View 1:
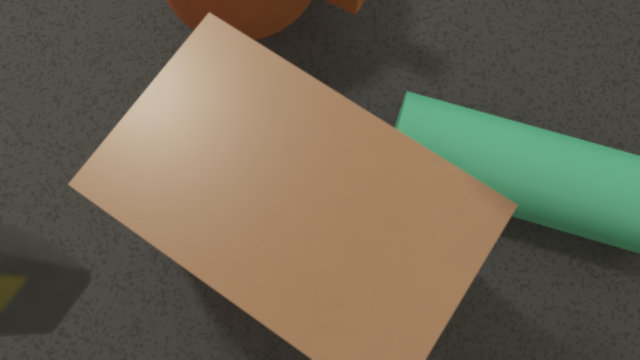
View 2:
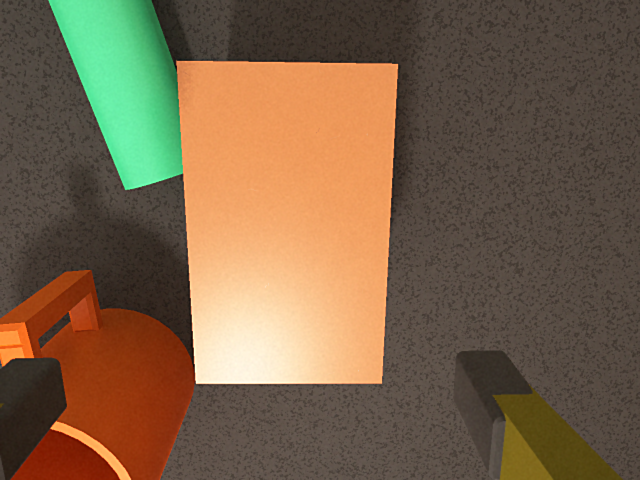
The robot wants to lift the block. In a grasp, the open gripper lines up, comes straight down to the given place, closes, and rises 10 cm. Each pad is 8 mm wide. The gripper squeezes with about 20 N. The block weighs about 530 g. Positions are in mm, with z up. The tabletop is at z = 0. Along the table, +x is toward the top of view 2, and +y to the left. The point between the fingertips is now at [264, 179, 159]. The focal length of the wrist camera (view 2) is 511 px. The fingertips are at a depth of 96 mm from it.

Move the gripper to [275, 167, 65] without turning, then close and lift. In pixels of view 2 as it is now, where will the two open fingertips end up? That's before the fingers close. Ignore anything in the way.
[214, 216] and [417, 213]

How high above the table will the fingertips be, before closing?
65 mm

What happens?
A finger hits the block on the way in.
